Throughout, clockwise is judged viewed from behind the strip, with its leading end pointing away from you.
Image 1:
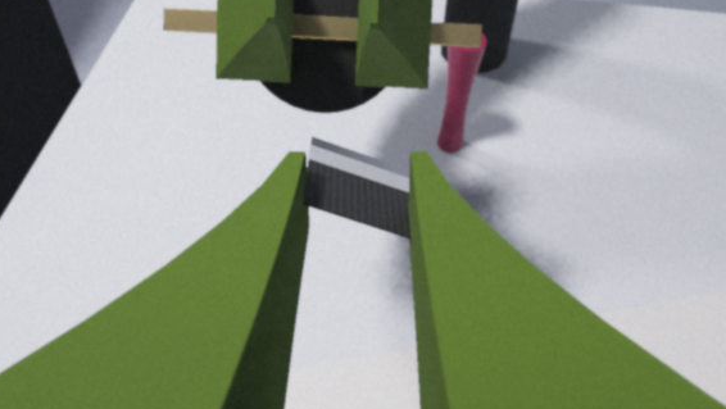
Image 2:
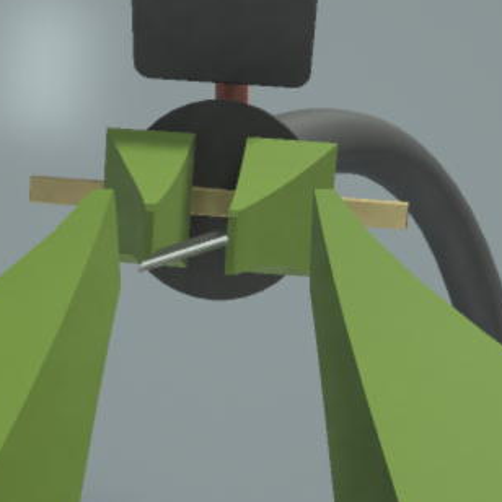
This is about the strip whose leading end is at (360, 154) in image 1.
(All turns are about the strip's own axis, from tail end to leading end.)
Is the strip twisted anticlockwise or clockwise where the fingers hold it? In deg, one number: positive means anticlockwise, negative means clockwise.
-22
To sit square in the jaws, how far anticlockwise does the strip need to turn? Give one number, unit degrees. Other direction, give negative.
22
